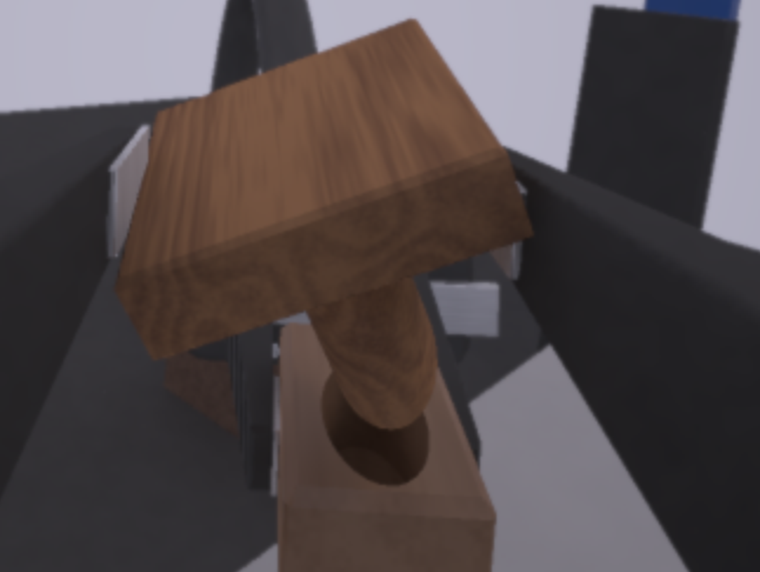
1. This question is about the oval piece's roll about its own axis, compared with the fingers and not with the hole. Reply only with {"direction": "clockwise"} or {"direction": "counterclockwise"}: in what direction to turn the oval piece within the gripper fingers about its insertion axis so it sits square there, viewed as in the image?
{"direction": "clockwise"}
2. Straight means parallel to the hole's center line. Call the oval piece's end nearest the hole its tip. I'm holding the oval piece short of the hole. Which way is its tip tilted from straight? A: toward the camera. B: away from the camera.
B
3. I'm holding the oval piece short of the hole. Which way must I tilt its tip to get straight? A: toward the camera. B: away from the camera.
A
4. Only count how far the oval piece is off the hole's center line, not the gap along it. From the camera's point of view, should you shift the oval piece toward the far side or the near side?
The far side
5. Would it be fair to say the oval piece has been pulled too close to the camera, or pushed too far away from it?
pulled
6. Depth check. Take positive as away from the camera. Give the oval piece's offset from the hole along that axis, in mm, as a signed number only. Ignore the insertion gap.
-2.2
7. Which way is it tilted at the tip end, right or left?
right
